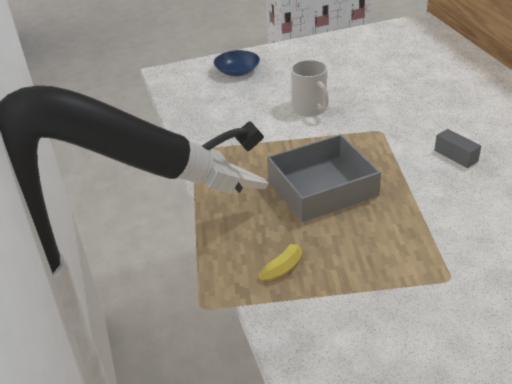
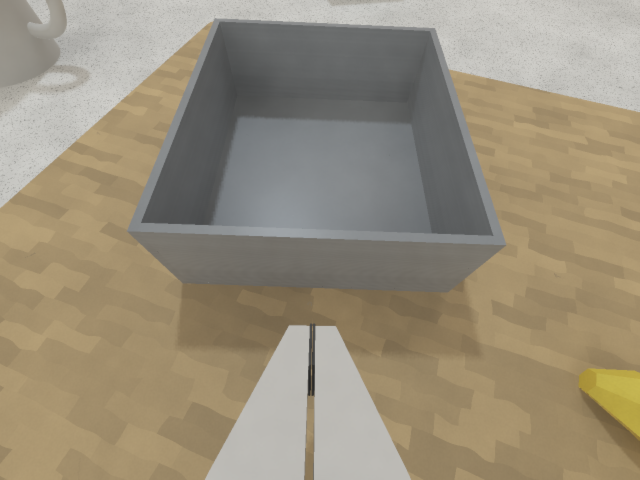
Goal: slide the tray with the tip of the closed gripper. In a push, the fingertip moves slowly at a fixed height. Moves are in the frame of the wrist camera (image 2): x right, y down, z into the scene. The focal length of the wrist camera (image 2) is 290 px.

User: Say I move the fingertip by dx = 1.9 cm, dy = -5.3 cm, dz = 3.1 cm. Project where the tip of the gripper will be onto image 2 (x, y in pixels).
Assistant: [356, 193]

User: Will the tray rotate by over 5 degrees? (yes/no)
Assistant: yes
